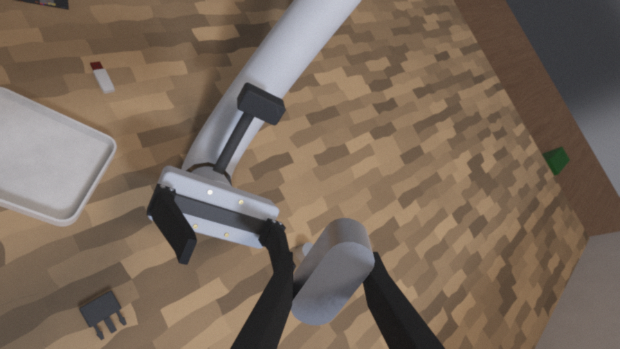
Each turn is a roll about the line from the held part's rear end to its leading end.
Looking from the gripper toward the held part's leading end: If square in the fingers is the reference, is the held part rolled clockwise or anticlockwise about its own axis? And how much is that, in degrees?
29° clockwise

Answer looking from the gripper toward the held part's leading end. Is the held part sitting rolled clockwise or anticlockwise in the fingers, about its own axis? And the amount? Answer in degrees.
29° clockwise
